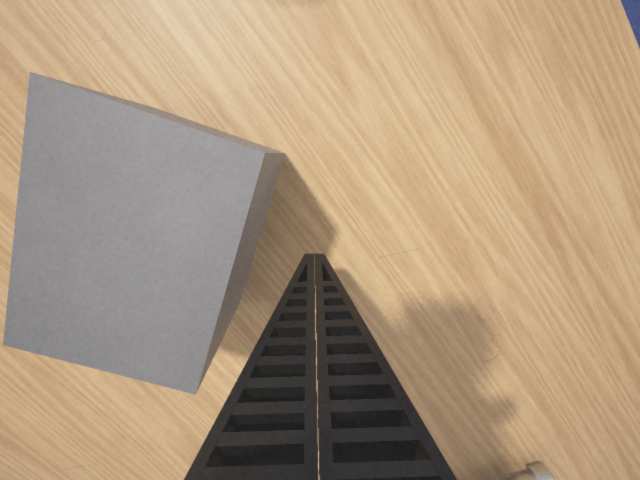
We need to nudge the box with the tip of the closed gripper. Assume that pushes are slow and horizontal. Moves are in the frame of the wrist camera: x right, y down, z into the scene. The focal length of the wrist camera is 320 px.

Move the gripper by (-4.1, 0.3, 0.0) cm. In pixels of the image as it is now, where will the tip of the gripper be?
(200, 279)

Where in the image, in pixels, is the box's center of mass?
(172, 229)

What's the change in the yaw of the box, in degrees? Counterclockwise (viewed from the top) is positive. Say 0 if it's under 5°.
-30
